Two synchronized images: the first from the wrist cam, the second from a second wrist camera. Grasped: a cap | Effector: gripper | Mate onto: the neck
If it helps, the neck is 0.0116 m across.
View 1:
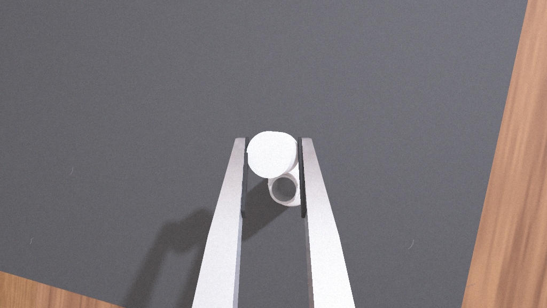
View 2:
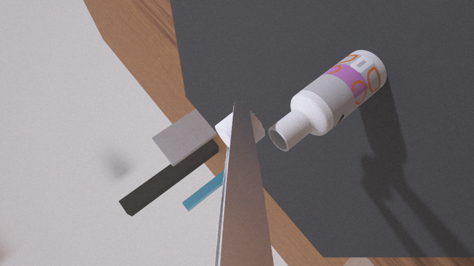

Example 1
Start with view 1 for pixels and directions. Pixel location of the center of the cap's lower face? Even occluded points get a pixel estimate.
(279, 153)
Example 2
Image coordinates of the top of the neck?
(283, 189)
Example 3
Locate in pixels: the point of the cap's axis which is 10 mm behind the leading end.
(271, 154)
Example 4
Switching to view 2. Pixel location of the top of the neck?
(277, 139)
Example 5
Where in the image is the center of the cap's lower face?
(252, 120)
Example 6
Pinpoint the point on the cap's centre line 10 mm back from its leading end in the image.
(234, 135)
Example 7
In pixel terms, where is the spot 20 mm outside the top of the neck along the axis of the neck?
(239, 170)
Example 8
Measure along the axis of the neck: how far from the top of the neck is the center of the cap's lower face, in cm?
0.09 cm
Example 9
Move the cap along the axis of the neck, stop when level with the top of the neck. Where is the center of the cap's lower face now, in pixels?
(254, 119)
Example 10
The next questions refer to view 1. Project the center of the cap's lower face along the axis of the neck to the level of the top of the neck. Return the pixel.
(279, 153)
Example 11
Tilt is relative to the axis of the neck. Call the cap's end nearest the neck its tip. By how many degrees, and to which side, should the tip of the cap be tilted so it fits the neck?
6° to the left
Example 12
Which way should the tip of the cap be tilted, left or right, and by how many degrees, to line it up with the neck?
Left, 6 degrees
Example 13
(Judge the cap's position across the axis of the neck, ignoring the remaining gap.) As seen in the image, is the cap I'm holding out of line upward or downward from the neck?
upward
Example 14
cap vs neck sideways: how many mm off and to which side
1.5 mm, left
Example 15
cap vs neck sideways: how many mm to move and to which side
1.5 mm, right
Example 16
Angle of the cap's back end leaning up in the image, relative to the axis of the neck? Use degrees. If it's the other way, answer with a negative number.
0
